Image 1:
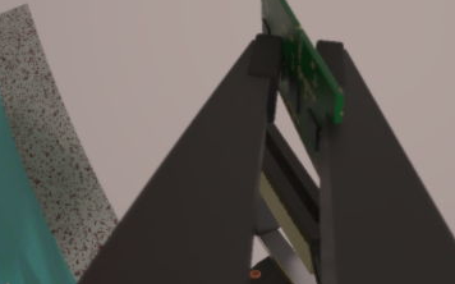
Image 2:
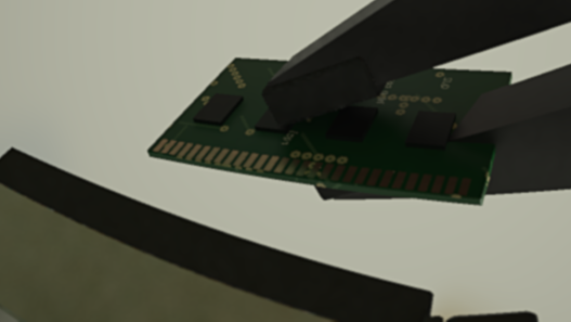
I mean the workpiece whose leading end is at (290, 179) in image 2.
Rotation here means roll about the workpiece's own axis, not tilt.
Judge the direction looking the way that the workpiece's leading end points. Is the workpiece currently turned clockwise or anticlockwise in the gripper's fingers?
Anticlockwise

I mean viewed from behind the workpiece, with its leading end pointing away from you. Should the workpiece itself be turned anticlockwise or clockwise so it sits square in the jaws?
Clockwise
